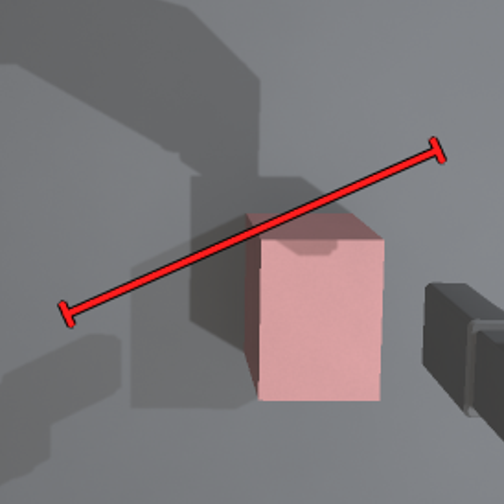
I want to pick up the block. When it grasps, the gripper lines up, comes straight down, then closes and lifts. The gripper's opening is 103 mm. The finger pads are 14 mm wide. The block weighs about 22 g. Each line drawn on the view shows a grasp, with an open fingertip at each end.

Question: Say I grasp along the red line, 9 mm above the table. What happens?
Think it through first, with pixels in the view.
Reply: Open fingertips: [66, 314] and [437, 150]
Way in: clear.
The fingers overlap it by 13 mm from their tips.
They meet a corner or a slope.
That's too steep for friction to hold.
Answer: It slips out as the fingers close.
